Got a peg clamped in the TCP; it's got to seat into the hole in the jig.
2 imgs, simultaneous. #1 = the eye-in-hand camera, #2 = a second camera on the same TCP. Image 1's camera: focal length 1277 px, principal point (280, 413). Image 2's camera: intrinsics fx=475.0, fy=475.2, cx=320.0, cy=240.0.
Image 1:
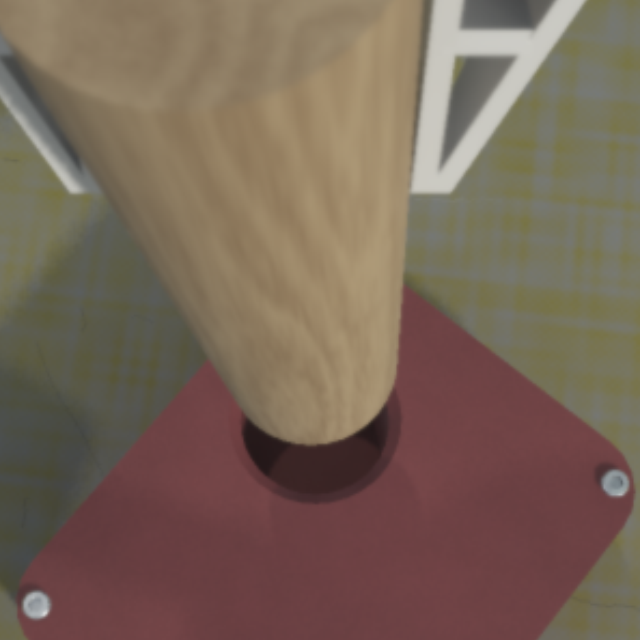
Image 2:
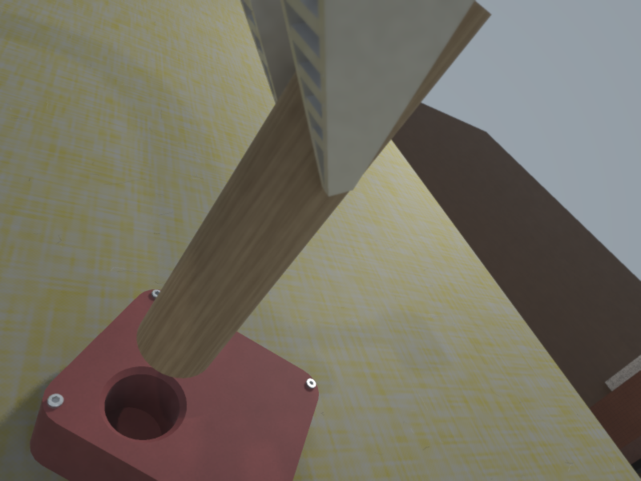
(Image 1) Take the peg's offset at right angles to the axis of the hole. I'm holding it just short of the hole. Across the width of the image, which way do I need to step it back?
To the right.
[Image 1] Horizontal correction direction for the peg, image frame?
right
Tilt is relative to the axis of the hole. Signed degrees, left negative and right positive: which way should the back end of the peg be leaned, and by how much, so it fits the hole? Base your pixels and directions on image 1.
+4°
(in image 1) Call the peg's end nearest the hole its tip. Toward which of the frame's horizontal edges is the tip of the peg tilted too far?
Toward the top edge
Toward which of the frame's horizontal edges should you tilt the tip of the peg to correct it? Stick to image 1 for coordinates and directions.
Toward the bottom edge
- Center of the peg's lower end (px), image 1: (311, 360)
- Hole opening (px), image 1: (315, 418)
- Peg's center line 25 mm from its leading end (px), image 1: (300, 318)
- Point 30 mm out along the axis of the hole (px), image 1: (320, 370)
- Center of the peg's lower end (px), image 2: (176, 342)
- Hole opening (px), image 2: (144, 402)
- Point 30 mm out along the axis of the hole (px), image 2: (171, 349)
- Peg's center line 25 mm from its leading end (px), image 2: (212, 292)
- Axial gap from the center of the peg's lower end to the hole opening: 35.4 mm
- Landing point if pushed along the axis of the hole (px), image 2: (145, 406)
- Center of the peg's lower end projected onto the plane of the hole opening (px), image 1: (306, 418)
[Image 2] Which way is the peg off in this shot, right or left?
It's off to the right.
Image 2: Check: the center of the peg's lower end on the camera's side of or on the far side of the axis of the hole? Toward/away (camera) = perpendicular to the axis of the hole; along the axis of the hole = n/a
Camera's side
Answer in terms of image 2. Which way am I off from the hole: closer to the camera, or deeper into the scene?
Closer to the camera.
